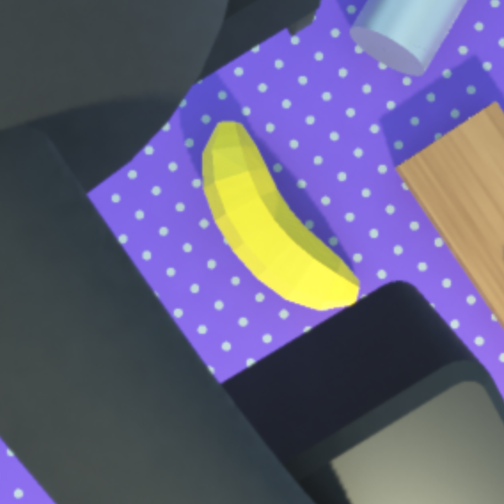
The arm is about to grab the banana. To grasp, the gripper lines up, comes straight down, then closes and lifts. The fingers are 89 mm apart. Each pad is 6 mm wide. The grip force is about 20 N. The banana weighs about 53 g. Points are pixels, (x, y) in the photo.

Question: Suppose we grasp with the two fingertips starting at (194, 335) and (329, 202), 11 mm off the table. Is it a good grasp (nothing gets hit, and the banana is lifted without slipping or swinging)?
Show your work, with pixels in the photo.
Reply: Way in: clear.
The fingers overlap it by 17 mm from their tips.
Width at the pads: 33 mm
Once gripped, the pads press on it about 5° from head-on.
Weight: about 53 g
Center of mass: (268, 225), 14 mm horizontally from the middle of where it's gripped
The pads can hold that.
Answer: Yes
